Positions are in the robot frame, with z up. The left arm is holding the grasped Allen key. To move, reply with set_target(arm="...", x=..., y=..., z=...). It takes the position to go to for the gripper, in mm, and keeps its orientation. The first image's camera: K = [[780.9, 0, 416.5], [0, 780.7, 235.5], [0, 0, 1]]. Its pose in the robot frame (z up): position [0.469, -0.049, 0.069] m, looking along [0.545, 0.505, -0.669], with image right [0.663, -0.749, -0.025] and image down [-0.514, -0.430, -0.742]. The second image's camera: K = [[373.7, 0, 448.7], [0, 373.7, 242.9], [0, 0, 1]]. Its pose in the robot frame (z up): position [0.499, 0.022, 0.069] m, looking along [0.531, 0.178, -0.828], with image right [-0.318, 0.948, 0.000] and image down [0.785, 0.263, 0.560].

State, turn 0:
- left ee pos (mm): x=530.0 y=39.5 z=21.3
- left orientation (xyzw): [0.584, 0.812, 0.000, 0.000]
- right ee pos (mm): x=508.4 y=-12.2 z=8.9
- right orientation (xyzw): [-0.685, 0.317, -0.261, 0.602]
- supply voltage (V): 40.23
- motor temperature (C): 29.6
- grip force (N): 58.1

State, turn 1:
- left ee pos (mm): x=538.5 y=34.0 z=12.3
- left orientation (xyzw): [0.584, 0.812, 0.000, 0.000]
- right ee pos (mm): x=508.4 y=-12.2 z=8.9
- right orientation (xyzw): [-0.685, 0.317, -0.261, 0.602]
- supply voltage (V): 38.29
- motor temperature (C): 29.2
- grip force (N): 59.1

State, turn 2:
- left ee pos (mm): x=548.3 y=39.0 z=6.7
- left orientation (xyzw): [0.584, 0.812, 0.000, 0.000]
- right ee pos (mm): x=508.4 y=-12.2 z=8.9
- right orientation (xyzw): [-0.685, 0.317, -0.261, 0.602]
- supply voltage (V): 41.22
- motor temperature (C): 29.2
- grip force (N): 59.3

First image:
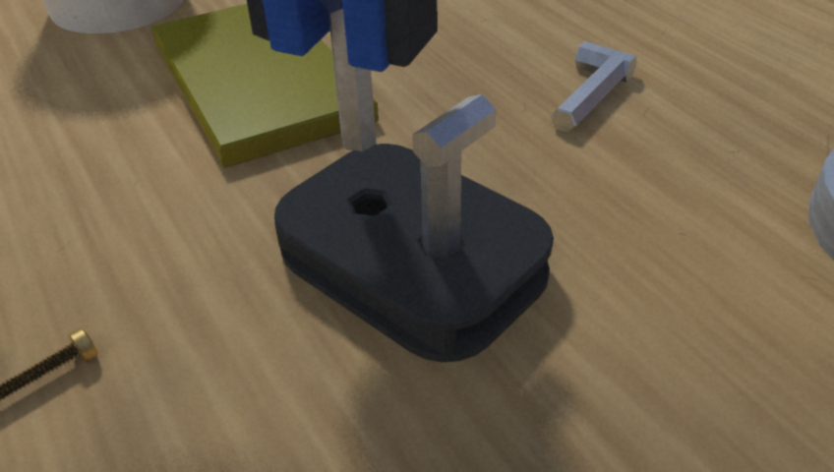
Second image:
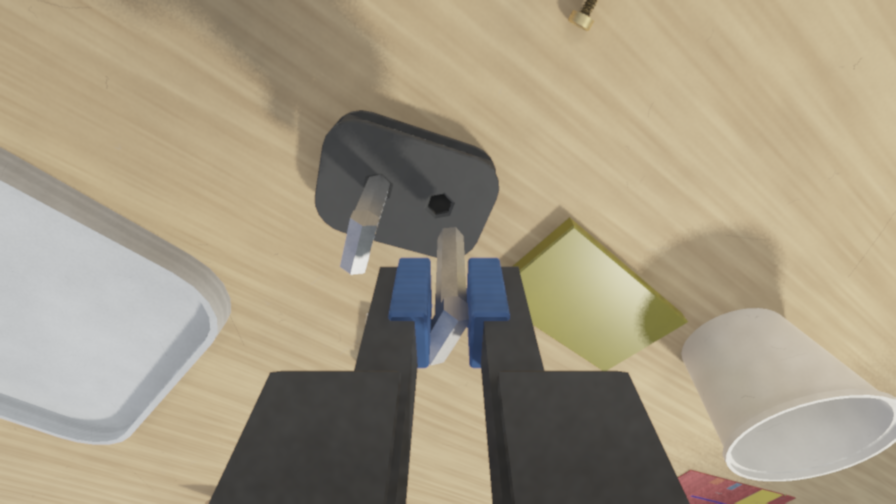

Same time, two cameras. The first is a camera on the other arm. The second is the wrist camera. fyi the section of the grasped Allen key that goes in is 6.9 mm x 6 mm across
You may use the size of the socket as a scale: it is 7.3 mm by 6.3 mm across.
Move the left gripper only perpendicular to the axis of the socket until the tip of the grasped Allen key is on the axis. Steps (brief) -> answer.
Now at x=548.3 y=39.0 z=6.7
Move by x=-2.4 y=-4.1 z=0.0
x: 548.3 - 2.4 = 545.9
y: 39.0 - 4.1 = 34.9
z: 6.7 + 0.0 = 6.7
Answer: set_target(arm="left", x=545.9, y=34.9, z=6.7)

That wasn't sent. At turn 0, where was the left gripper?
x=530.0 y=39.5 z=21.3
